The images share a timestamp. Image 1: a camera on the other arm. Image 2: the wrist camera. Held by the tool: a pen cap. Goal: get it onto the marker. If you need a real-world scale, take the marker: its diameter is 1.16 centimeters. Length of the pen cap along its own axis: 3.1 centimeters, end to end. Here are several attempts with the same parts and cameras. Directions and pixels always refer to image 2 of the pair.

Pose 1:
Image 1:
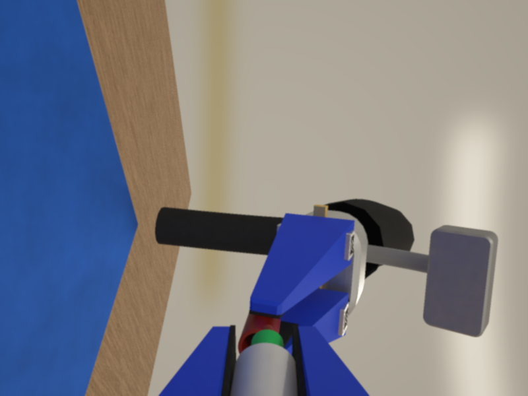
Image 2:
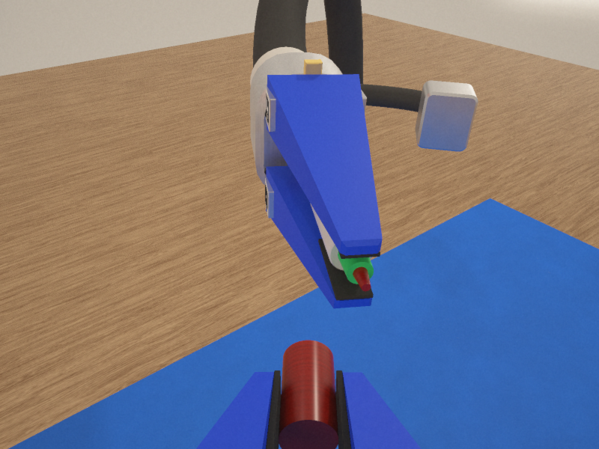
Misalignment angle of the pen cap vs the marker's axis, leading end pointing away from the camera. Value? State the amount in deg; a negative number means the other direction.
6
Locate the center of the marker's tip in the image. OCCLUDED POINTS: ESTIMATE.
[366, 287]
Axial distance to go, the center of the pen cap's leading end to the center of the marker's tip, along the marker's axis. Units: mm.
26.1 mm

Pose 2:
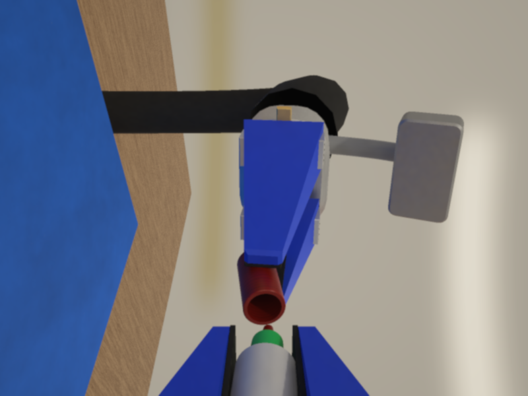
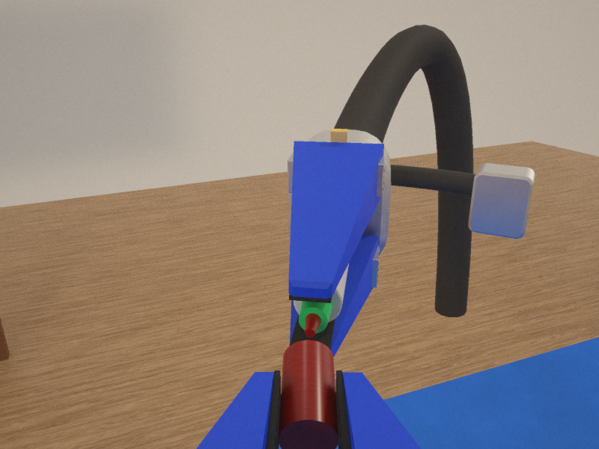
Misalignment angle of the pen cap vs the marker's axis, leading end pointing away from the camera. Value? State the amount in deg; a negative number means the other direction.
-8
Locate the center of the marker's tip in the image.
[309, 333]
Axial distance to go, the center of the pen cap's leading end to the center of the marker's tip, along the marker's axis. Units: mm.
12.1 mm

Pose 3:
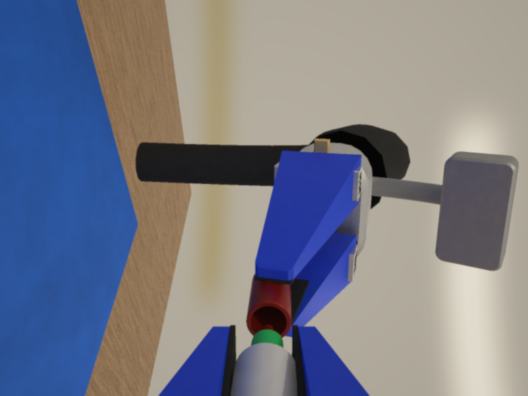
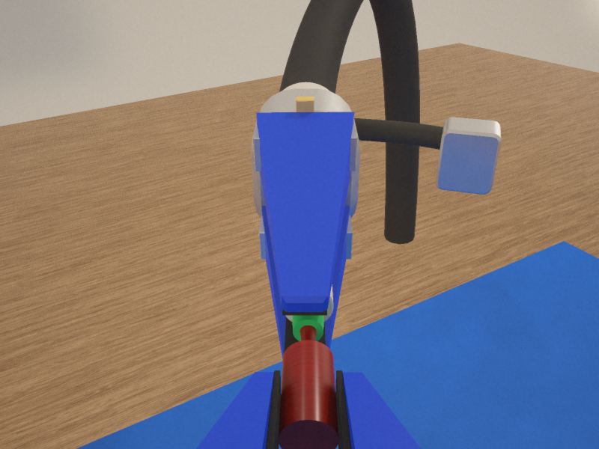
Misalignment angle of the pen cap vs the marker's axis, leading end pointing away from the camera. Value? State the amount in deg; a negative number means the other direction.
0
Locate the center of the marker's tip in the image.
[308, 349]
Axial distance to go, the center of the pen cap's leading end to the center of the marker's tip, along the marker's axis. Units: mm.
4.2 mm

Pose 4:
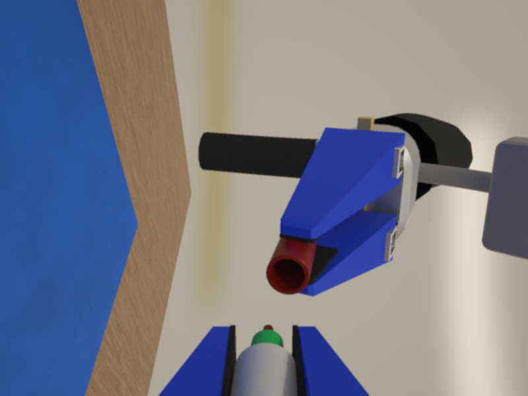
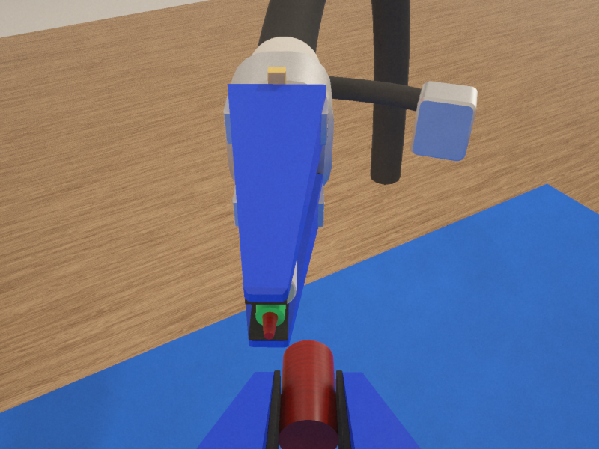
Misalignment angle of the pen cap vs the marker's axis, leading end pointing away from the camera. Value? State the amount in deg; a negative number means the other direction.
9
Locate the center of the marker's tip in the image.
[268, 336]
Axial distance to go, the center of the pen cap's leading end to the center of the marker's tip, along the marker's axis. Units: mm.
14.5 mm
